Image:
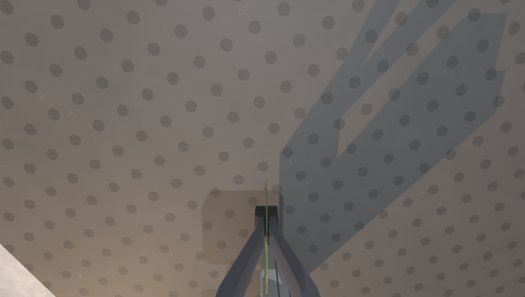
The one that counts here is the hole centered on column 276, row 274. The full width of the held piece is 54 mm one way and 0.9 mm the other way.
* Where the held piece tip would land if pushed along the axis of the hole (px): [266, 273]

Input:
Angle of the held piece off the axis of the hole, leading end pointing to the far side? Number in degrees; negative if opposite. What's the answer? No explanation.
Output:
0.0
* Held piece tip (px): [266, 271]

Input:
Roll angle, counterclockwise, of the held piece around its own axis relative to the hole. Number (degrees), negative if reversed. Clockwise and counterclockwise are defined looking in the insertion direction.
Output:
-1.9
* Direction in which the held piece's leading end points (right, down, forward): [0.01, 0.97, 0.26]

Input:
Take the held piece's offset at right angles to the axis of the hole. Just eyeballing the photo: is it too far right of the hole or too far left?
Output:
It's too far left.
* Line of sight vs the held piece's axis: 46.5°
